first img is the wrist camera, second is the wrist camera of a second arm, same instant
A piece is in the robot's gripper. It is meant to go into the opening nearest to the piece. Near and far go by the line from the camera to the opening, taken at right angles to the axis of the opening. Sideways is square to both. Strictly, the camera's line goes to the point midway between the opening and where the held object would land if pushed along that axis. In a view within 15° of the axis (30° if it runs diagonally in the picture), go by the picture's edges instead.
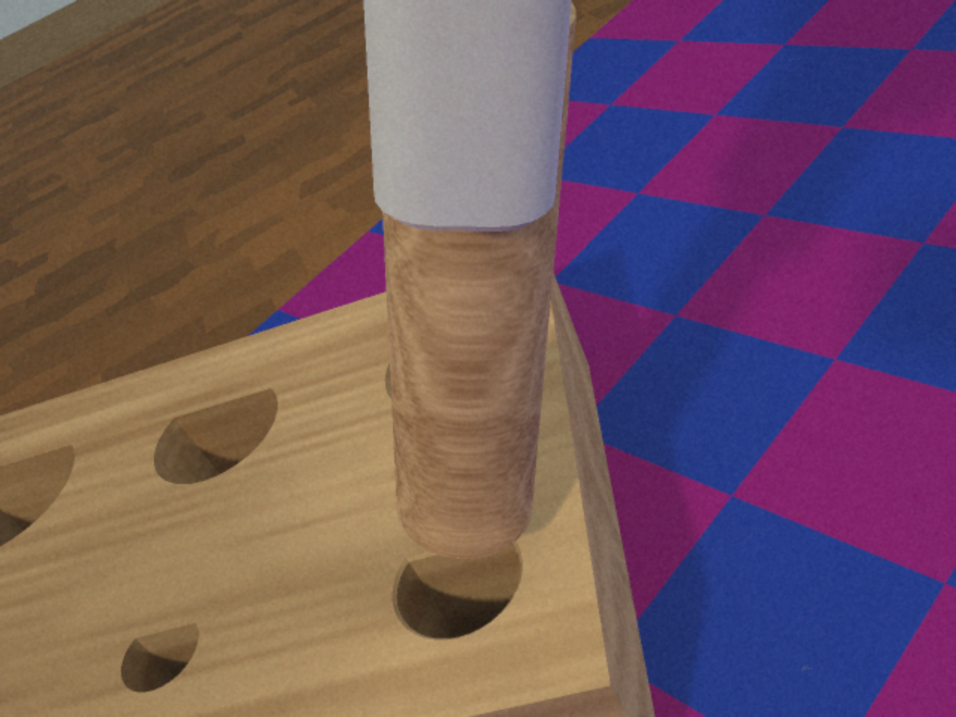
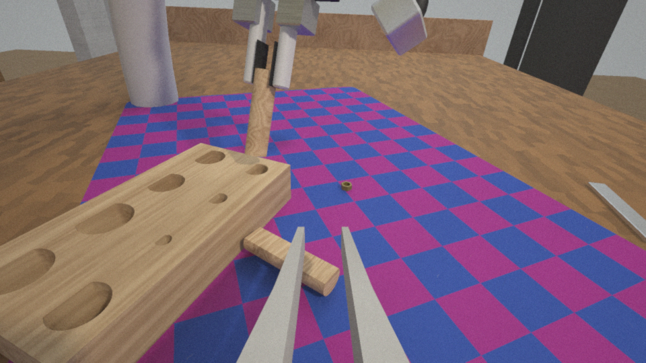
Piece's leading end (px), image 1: [464, 504]
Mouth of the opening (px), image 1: [456, 577]
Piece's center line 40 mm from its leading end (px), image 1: [469, 264]
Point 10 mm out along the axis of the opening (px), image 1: [430, 536]
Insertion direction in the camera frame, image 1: [0.34, 0.71, 0.62]
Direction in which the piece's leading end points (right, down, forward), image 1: [-0.02, 0.76, 0.64]
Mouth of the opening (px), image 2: [256, 169]
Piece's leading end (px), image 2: [255, 154]
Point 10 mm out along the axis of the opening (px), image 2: [255, 158]
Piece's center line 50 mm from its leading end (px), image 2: [263, 94]
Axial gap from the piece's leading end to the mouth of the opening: 10 mm
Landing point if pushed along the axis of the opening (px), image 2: [256, 165]
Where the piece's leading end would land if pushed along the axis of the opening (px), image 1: [489, 548]
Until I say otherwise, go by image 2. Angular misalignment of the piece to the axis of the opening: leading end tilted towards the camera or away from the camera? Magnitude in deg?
Towards, 18 degrees
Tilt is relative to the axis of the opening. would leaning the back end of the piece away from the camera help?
no
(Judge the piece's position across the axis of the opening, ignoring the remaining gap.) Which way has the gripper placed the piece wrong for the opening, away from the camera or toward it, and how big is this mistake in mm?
Away from the camera, 6 mm.
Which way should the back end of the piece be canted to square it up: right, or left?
It should be canted left.
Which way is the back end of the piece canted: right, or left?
It's canted right.
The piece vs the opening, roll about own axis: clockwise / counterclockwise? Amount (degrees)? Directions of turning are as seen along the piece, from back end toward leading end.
Clockwise, 2 degrees
